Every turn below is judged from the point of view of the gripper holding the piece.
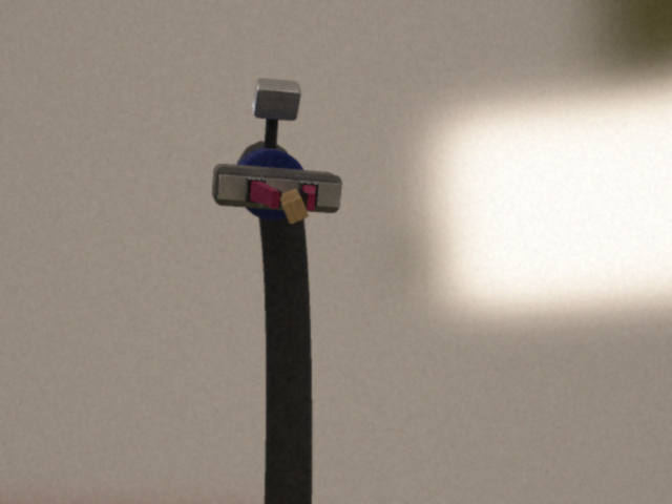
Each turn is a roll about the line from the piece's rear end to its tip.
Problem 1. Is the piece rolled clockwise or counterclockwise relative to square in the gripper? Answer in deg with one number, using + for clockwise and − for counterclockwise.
27
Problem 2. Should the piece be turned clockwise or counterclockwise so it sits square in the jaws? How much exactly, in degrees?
counterclockwise, 27°
